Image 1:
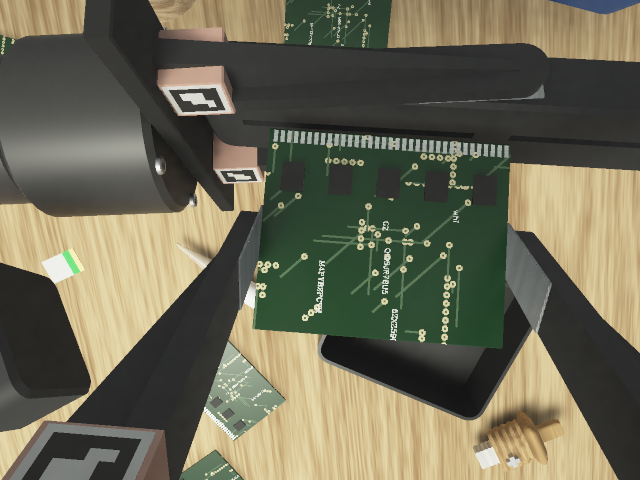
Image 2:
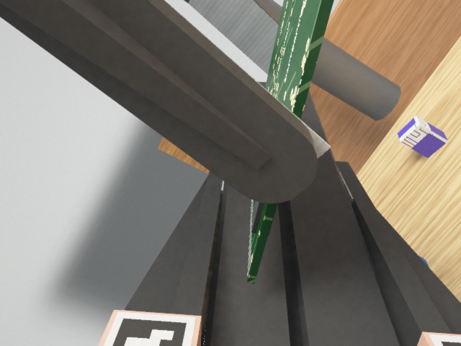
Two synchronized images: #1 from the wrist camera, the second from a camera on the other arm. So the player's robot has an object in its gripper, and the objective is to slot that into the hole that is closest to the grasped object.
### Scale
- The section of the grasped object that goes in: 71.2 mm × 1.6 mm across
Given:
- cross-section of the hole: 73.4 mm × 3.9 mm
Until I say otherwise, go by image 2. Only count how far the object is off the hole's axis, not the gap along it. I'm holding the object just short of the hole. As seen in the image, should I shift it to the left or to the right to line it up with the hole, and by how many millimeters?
To the right, 10 mm

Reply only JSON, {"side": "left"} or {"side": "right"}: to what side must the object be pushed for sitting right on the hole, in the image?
{"side": "right"}

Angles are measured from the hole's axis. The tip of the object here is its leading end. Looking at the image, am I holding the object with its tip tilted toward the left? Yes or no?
Yes

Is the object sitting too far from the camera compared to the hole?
Yes
